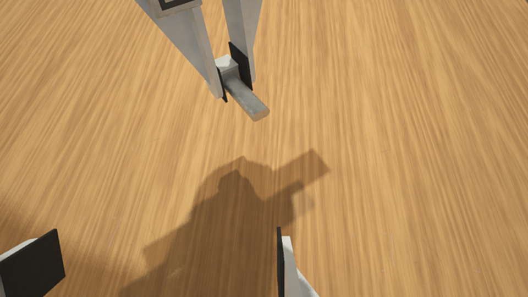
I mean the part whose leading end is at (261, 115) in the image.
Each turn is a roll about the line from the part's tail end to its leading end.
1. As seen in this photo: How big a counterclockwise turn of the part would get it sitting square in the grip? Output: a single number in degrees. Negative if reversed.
0
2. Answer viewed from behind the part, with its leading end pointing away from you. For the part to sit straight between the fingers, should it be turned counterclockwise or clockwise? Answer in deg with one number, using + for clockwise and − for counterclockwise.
0
